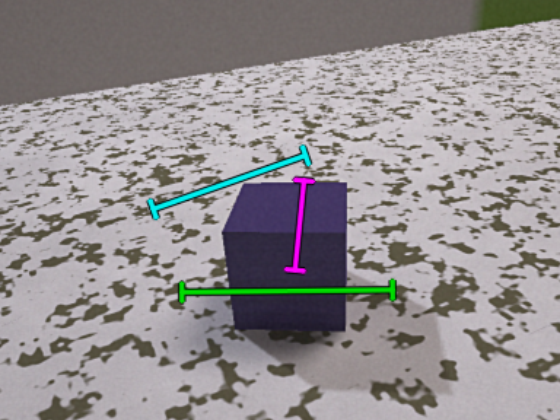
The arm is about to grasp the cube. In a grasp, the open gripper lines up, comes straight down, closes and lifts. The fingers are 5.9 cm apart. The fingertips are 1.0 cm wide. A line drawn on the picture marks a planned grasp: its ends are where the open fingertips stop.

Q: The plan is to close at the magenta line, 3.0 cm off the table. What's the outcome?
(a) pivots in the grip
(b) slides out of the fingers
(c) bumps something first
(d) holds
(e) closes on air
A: d
